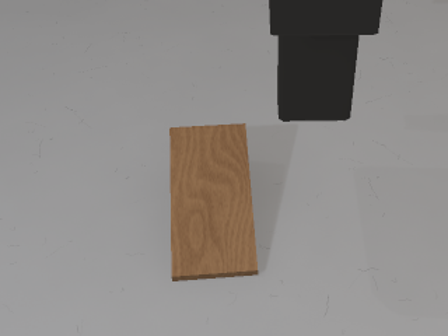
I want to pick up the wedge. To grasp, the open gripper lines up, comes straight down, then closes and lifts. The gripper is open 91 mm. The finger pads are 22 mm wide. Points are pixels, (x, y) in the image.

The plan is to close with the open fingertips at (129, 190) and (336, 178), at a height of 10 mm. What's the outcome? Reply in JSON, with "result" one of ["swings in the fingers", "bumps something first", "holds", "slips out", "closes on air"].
{"result": "holds"}
